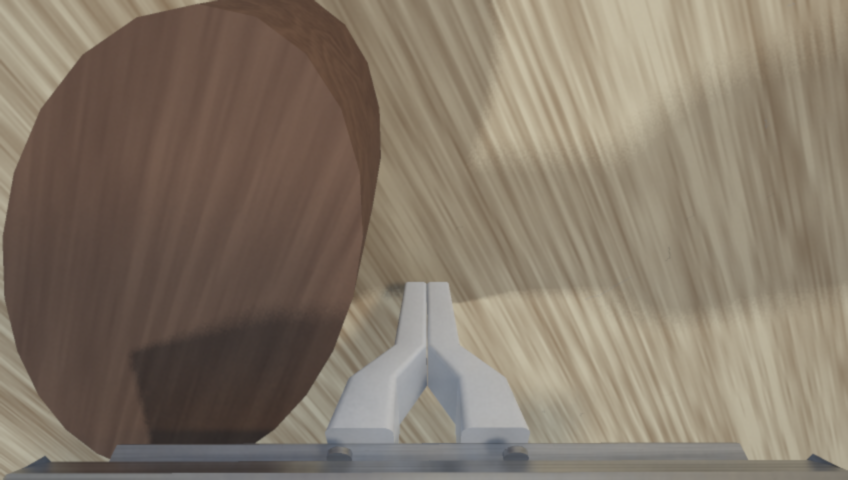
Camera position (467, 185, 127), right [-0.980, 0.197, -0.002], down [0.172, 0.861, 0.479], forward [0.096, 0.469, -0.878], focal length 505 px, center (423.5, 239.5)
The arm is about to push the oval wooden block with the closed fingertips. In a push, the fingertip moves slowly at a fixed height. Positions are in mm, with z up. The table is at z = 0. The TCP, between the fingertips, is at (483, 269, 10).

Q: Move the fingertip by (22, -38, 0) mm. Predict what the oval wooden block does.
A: It slides, and turns counterclockwise by about 20° (seen from above).
